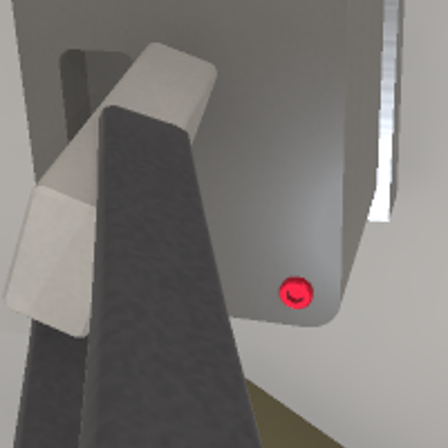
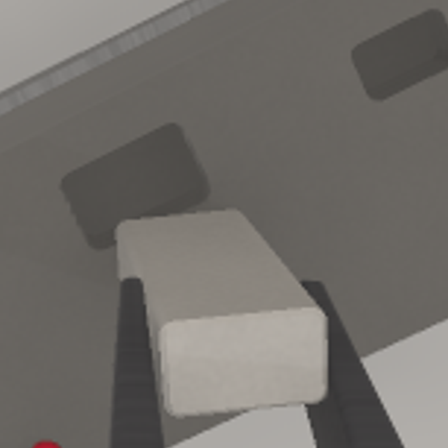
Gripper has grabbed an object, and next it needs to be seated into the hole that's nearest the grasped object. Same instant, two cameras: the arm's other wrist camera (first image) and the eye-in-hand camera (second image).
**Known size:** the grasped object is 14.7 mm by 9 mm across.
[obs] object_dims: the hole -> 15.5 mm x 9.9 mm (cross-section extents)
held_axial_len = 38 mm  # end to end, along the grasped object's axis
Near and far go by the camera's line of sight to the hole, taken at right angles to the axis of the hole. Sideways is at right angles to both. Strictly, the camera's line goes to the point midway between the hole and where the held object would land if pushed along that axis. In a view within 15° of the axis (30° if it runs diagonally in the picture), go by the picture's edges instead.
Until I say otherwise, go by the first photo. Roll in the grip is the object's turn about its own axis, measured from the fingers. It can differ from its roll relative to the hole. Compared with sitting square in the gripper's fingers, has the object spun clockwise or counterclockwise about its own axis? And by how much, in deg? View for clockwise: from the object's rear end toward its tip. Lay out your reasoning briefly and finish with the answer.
Across its tip, its midline runs from (137, 91) to (198, 116)
Square in the fingers, that would run from (138, 88) to (196, 119)
So it's rolled about 7° counterclockwise
Answer: 7° counterclockwise

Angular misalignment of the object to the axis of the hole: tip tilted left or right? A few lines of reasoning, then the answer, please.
Tip at (167, 104)
30 mm back along its center line: (87, 224)
If it were straight, that would be at (75, 223)
The difference has a component of 10.0 px right
At about 10.2 px/mm, that's 10.0 / 10.2 = 1.0 mm
Its rear end leans asin(1.0 / 30) = 2° that way, so its tip points left
Answer: Left

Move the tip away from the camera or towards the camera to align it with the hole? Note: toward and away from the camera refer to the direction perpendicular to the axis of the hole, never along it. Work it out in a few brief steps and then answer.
Tip at (167, 104), hole at (100, 109)
Gap along the axis ≈ 0.4 mm
Pushed straight in, it lands at (168, 102)
Its miss has a component of 48.9 px towards the camera
Scale that way ≈ 7.0 px/mm
Offset = 48.9 / 7.0 = 7.0 mm
Answer: Away

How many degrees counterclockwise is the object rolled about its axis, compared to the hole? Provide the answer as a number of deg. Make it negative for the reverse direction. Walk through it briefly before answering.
Across its tip, its midline runs from (137, 91) to (198, 116)
Matched to the hole, that would run from (136, 102) to (199, 105)
So it's rolled about 21° clockwise
Answer: -21
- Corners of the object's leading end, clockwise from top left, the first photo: (153, 42), (215, 67), (181, 162), (122, 138)
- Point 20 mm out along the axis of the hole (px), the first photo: (36, 180)
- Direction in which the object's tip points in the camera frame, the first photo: [0.31, -0.47, 0.83]
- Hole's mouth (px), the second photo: (135, 187)
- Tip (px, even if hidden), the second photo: (181, 251)
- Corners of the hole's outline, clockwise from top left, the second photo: (54, 179), (179, 117), (216, 195), (92, 255)
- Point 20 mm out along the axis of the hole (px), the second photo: (155, 223)
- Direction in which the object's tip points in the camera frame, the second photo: [0.00, -0.28, 0.96]
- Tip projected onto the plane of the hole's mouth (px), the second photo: (180, 251)

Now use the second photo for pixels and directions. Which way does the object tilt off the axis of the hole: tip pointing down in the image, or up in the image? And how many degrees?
2° up

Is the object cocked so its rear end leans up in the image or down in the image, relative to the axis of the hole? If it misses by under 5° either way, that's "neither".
neither
